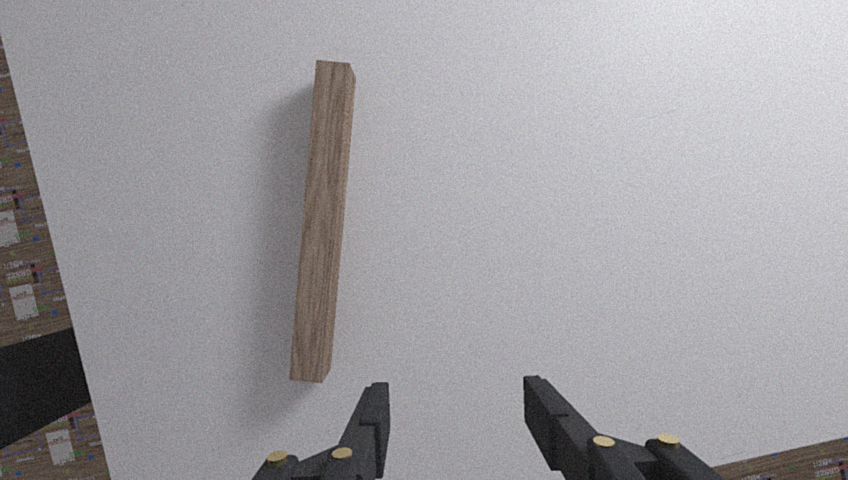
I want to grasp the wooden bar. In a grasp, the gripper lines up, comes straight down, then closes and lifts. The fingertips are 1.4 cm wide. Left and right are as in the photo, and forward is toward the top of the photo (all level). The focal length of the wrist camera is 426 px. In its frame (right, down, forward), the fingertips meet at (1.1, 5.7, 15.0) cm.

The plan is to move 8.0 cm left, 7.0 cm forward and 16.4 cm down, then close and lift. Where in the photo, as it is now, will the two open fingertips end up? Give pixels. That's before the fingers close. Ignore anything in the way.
(295, 217) and (360, 214)

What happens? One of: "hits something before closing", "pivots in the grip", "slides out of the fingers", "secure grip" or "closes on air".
secure grip

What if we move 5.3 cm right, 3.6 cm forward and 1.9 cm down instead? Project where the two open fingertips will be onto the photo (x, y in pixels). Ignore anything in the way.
(527, 294) and (645, 289)
